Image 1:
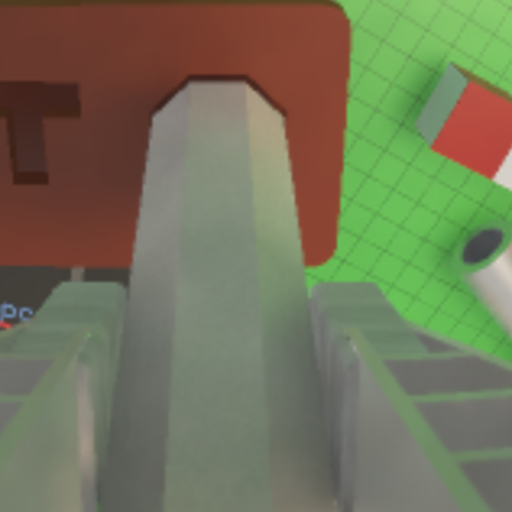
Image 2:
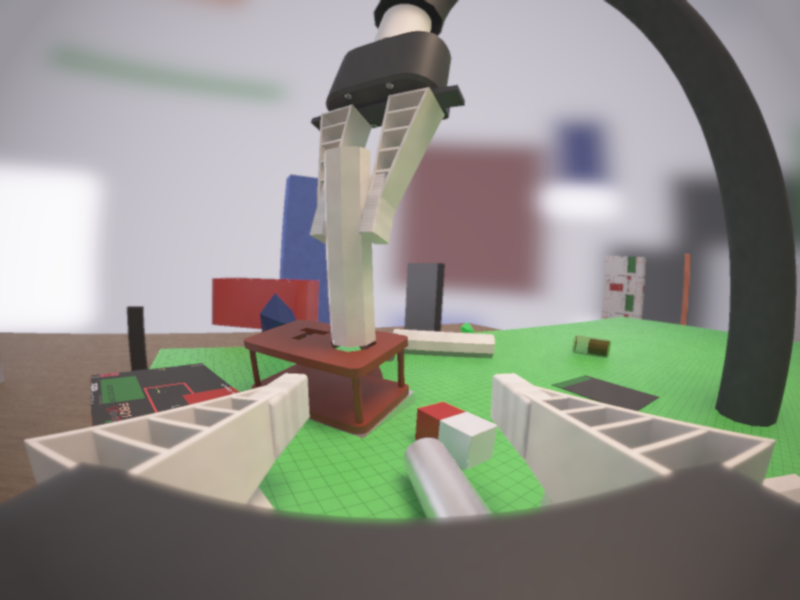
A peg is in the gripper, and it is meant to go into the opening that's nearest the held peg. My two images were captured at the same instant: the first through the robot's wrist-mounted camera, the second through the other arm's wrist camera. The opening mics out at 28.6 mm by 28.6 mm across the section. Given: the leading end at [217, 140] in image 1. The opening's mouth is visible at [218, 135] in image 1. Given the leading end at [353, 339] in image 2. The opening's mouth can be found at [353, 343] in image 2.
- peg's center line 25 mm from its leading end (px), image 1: [217, 203]
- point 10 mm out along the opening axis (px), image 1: [218, 158]
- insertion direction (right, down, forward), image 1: [0.00, -0.40, 0.92]
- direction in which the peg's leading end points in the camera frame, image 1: [0.00, -0.40, 0.92]
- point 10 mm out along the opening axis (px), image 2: [352, 328]
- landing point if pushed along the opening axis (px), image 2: [353, 343]
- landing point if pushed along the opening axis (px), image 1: [217, 135]
